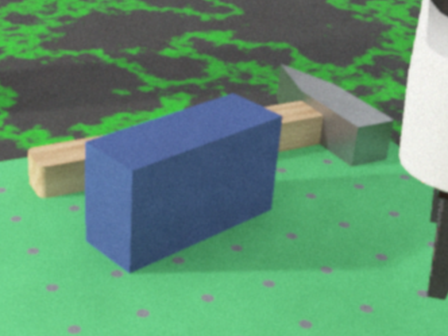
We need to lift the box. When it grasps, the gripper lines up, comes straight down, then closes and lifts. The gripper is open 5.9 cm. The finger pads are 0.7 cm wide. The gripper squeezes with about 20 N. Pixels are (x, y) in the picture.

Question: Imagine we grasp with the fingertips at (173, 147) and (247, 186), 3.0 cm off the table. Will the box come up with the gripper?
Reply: Yes.
